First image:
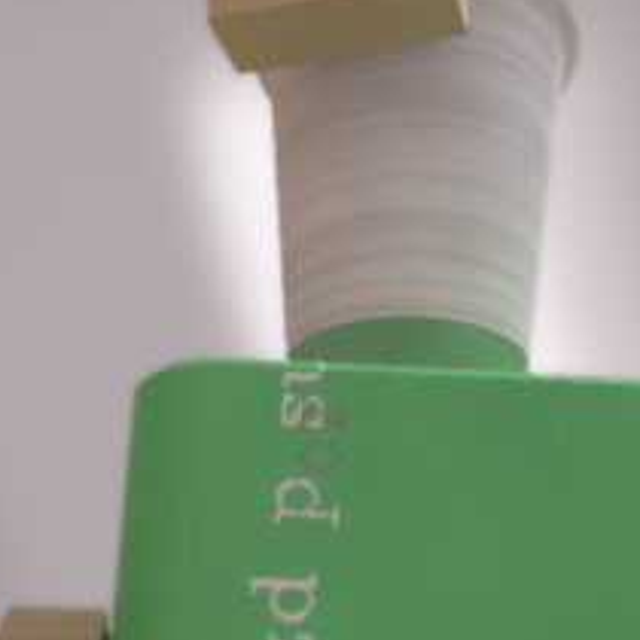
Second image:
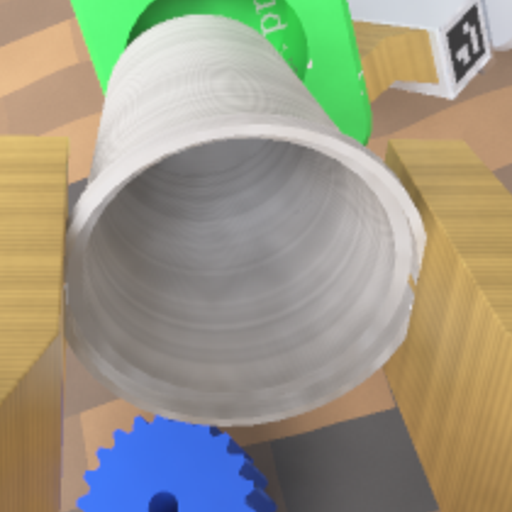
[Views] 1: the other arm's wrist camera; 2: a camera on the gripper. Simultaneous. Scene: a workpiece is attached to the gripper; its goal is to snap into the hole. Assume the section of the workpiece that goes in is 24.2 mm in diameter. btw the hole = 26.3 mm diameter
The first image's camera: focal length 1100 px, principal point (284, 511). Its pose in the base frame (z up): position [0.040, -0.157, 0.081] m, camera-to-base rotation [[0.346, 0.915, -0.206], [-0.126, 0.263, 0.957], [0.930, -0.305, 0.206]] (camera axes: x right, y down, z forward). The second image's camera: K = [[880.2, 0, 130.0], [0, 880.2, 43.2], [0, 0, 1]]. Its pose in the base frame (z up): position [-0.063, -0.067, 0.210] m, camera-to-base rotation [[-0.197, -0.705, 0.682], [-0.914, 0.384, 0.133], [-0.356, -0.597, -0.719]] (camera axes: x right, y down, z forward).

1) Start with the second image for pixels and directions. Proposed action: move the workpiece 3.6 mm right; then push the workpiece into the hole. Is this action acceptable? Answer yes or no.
Yes. It's already straight, so go ahead.
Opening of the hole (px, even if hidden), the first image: (405, 446)
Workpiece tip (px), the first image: (406, 369)
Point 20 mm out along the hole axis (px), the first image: (410, 256)
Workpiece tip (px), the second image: (198, 99)
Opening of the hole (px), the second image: (215, 62)
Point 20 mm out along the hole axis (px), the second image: (236, 133)
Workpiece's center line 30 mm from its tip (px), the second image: (230, 238)
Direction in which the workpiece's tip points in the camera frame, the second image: [-0.04, -0.41, 0.91]
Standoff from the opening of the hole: 9.4 mm
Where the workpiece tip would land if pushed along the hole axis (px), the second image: (190, 68)
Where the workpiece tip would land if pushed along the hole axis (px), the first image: (404, 458)
